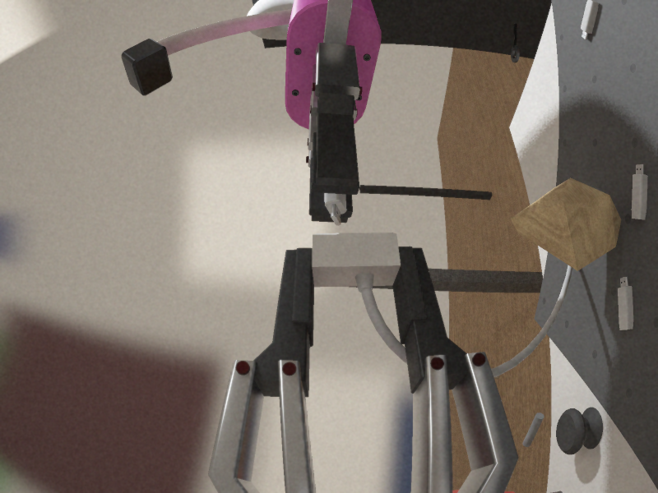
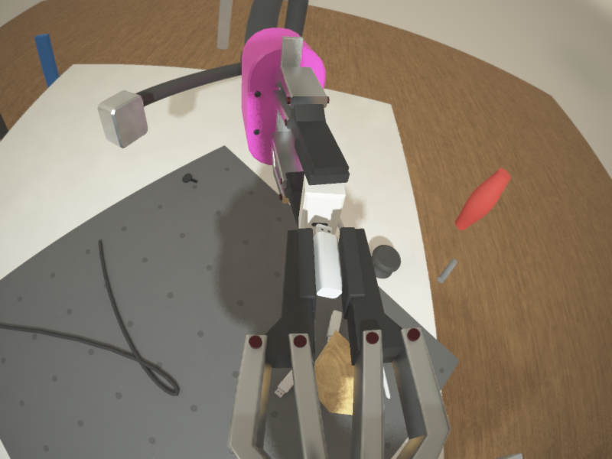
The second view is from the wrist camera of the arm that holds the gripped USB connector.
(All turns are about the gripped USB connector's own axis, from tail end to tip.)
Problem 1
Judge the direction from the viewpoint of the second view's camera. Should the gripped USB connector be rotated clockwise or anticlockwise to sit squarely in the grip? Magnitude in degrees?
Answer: Anticlockwise, 25°
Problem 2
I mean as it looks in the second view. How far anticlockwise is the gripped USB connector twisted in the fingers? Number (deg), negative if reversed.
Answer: -25
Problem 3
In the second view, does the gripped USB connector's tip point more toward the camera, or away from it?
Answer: Away
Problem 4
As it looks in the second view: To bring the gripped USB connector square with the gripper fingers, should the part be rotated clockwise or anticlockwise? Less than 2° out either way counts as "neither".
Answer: Anticlockwise
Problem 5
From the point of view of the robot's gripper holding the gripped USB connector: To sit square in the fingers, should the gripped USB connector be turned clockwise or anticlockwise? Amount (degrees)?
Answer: Anticlockwise, 25°
